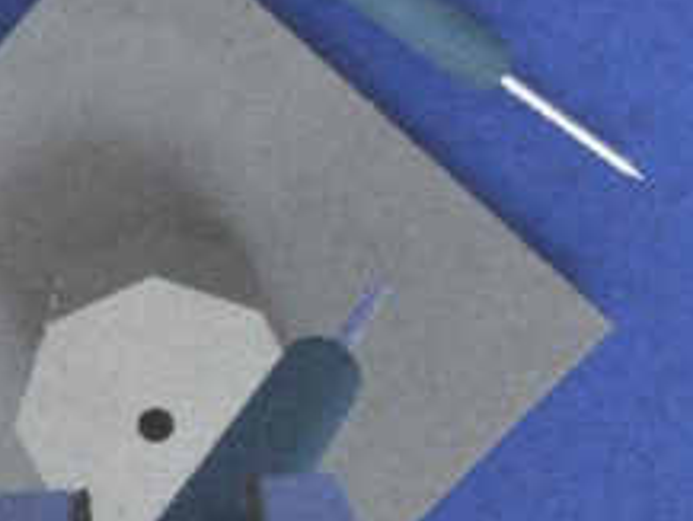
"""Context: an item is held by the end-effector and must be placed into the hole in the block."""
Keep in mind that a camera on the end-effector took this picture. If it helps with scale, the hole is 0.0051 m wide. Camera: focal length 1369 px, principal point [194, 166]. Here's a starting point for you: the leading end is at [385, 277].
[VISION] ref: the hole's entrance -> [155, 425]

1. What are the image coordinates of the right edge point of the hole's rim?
[174, 422]

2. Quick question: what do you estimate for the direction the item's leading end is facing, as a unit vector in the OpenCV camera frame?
[0.35, -0.27, 0.90]

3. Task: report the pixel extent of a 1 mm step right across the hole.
7.3

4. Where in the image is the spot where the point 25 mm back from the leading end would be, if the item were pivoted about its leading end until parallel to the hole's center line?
[420, 350]

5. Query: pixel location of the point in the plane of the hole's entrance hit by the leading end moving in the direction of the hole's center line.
[372, 251]

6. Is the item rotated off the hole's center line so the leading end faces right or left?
right

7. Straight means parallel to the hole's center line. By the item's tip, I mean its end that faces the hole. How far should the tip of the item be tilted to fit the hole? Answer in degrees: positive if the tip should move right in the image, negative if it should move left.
-21.7°

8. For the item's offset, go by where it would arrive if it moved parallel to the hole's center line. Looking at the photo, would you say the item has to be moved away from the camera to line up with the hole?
Yes

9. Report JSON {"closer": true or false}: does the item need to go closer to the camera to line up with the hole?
{"closer": false}
